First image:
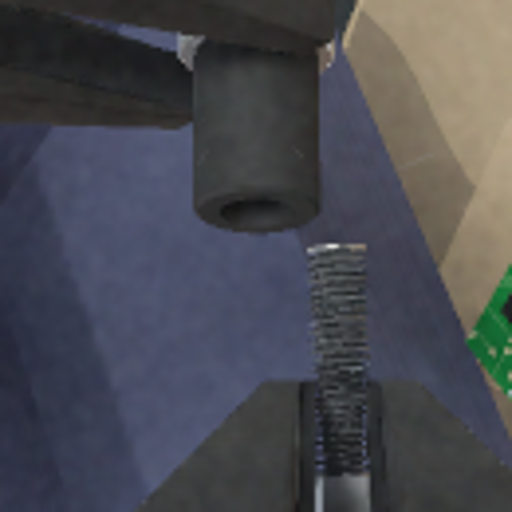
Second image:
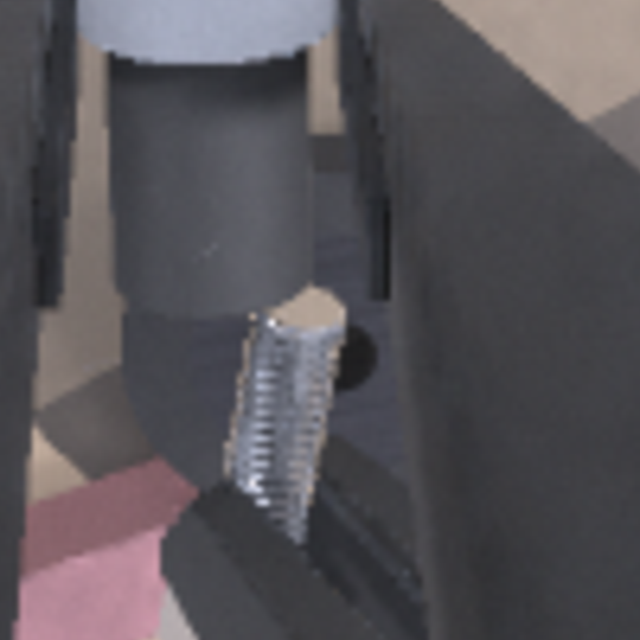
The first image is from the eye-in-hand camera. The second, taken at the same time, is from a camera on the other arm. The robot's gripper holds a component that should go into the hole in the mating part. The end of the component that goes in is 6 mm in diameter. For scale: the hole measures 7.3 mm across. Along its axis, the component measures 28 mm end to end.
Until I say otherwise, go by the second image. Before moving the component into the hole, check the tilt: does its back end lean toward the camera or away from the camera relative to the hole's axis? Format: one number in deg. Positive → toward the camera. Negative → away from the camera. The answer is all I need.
-9
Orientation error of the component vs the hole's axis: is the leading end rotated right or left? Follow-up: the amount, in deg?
right, 10°
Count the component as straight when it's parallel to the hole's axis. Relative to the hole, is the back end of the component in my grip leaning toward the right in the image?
No
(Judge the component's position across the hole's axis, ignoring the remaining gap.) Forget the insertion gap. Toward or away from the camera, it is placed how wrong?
Too far away from the camera
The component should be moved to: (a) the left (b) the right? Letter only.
a
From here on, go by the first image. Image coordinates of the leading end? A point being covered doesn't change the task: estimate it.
(336, 247)
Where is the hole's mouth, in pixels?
(257, 212)
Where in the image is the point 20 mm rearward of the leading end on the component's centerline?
(342, 457)
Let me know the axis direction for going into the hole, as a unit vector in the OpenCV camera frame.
[-0.03, -0.97, 0.24]
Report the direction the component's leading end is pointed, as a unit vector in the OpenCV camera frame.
[-0.03, -1.00, 0.02]
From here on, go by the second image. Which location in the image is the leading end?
(301, 305)
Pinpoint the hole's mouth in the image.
(213, 282)
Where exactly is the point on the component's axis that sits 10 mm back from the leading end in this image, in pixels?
(276, 437)
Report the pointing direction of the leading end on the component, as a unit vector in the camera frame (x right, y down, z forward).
[0.17, -0.87, -0.45]
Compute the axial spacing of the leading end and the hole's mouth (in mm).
4 mm
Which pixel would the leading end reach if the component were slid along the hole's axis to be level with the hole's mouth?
(300, 247)
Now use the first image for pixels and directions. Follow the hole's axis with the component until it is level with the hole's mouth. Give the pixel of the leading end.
(336, 208)
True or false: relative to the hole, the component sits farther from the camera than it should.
False
